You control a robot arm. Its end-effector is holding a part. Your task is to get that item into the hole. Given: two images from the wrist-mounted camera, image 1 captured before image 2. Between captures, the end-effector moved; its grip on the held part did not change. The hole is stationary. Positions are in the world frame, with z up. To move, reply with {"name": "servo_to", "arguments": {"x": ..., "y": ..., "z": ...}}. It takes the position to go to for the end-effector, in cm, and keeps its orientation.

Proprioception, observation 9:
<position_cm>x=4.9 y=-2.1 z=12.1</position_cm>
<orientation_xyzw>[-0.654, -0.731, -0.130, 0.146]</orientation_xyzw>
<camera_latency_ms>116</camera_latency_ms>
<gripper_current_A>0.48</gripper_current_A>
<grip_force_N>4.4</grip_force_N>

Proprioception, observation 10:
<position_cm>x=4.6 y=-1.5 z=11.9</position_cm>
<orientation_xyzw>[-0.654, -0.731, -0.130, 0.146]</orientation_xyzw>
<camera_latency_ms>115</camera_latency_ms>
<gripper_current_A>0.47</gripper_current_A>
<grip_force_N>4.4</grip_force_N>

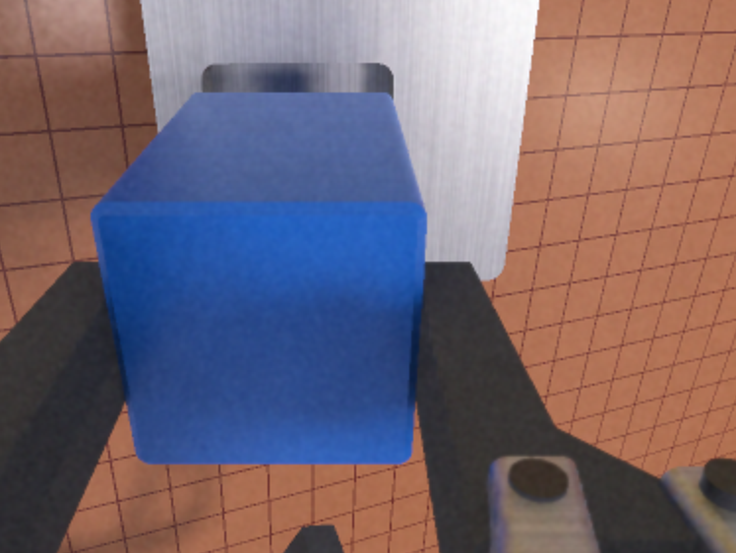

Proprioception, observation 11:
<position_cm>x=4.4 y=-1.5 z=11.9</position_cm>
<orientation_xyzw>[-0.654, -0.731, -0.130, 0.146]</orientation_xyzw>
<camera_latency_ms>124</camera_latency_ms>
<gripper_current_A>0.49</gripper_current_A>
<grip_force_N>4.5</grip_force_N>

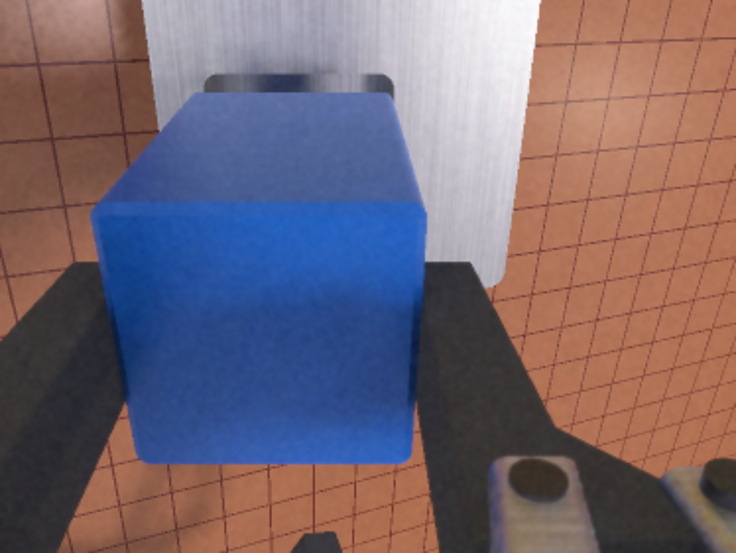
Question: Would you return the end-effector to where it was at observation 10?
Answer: {"name": "servo_to", "arguments": {"x": 4.6, "y": -1.5, "z": 11.9}}

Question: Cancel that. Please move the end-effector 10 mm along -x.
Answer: {"name": "servo_to", "arguments": {"x": 3.4, "y": -1.5, "z": 11.9}}
